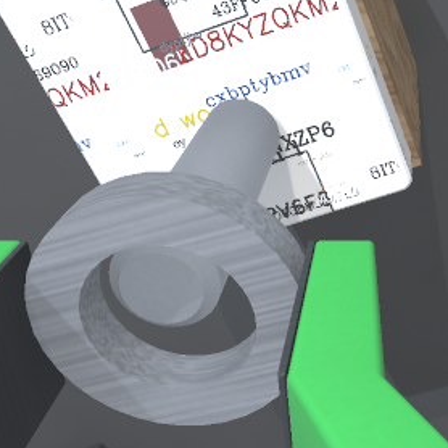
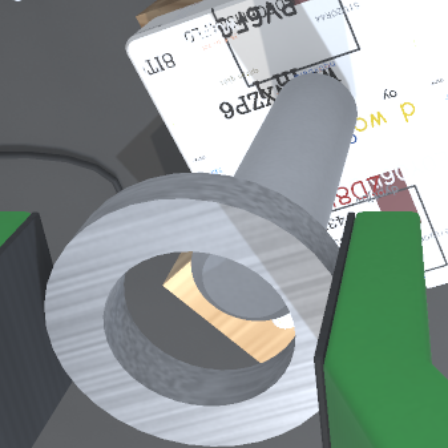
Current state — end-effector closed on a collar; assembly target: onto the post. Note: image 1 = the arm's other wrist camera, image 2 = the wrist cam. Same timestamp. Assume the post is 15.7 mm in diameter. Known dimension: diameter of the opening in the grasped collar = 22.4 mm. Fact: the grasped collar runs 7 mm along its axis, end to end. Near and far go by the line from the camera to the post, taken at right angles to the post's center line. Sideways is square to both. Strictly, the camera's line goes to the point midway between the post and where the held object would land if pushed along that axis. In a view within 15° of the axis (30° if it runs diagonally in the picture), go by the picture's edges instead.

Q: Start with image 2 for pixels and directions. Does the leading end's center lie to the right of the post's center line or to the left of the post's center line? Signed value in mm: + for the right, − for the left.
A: -2.9
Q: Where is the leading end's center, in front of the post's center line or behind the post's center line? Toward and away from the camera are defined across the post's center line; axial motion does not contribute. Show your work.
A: Image 2: leading end at (214, 299), post at (248, 280)
Image 1: leading end at (183, 290), post at (161, 289)
Let g be the gap along the axis, d the offset away from image 2's camera, and s the offset to the right in image 2
s ≈ -2.9 mm
In image 2 it looks 3.6 mm out along the axis: 0.59 g + 0.81 d + 0.02 s = 3.6
In image 1 it looks -1.1 mm out along the axis: 0.61 g - 0.79 d + 0.07 s = -1.1
Solving: g = 2.3 mm, d = 2.9 mm
Answer: behind
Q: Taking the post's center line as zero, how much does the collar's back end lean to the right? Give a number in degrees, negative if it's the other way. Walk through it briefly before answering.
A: Leading end at (214, 299)
10 mm back along its center line: (193, 348)
If it were straight, that would be at (191, 349)
The difference has a component of 1.1 px to the right
At about 8.91 px/mm, that's 1.1 / 8.91 = 0.1 mm
Its back end leans asin(0.1 / 10) = 1° that way, so its leading end points to the left
Answer: 1
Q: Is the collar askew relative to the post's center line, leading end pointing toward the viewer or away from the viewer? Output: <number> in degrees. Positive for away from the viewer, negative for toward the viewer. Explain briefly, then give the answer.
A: If it were straight, the collar would be seen about 38° from end-on
It's seen about 37° from end-on
Its back end leans 38 - 37 = 1° toward the viewer, so its leading end points away from the viewer
Answer: 1
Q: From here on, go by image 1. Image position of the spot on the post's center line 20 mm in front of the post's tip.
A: (110, 386)
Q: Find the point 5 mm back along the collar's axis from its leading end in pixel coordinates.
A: (172, 312)
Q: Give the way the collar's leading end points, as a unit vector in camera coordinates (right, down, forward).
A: [0.02, -0.48, 0.88]
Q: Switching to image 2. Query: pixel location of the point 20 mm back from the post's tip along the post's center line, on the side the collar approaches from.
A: (205, 385)
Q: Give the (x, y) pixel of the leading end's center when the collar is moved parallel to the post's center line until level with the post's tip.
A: (219, 289)
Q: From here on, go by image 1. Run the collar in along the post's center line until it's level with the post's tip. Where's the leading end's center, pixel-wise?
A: (187, 281)
